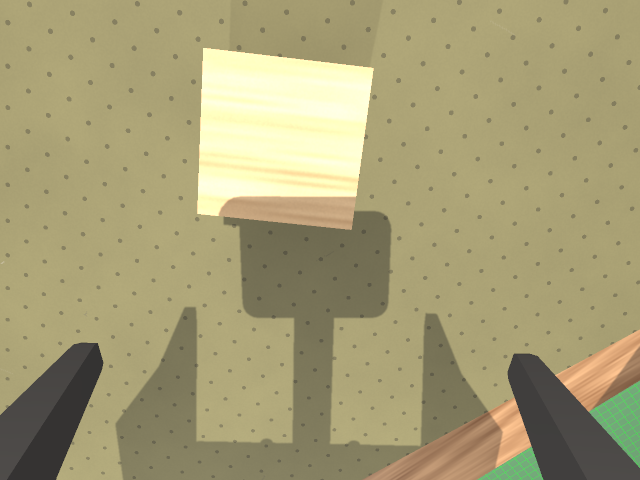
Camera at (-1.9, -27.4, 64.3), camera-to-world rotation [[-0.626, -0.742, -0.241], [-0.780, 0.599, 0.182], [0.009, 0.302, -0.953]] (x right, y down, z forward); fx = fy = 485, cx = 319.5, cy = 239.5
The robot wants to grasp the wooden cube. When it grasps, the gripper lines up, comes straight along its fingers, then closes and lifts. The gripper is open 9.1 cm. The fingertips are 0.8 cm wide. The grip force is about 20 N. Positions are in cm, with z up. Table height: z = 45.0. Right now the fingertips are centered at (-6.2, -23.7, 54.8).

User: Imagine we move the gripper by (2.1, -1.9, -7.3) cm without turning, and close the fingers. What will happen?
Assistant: It's held firmly, and lifts cleanly.

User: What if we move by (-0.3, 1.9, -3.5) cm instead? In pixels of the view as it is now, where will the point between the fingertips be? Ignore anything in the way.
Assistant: (266, 336)

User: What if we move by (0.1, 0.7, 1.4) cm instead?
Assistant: (276, 415)
